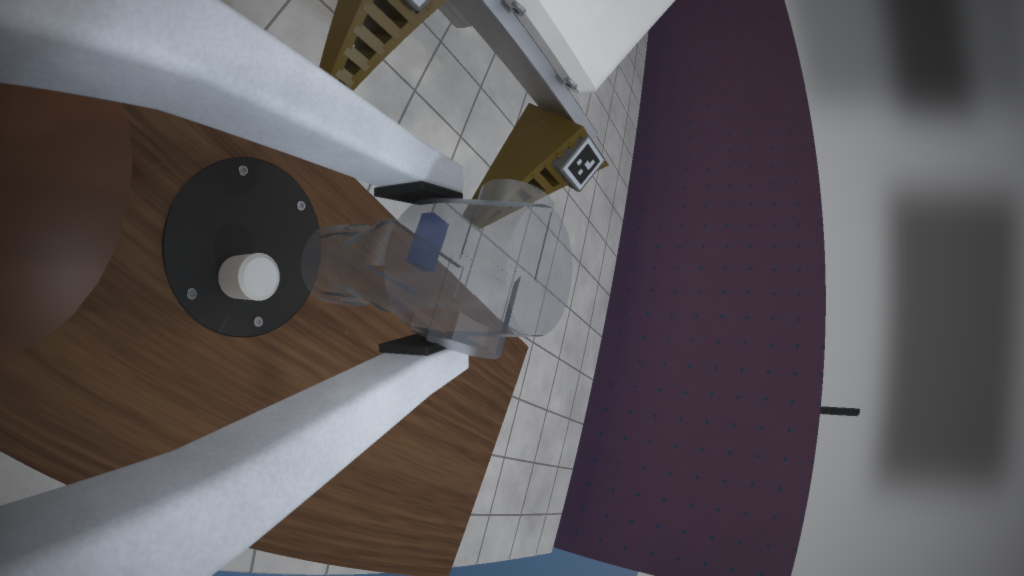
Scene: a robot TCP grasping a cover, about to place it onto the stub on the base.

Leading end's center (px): (333, 264)
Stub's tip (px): (261, 276)
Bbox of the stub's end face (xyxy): [243, 257, 277, 296]
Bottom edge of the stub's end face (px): (261, 296)
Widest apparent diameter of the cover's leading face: 77 px
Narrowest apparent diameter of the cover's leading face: 62 px
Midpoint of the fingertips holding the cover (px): (442, 267)
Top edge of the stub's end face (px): (260, 257)
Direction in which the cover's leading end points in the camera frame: [-0.84, -0.06, 0.54]
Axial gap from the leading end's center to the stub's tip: 57.7 mm
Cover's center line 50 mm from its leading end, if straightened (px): (434, 260)
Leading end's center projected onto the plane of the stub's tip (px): (265, 267)
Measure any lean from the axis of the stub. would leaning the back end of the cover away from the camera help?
no
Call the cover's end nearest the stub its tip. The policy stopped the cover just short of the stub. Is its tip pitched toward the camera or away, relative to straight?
Its tip is pitched toward the camera.
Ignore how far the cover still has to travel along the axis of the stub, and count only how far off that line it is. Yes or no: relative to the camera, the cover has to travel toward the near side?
Yes
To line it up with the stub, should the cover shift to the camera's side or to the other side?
the camera's side
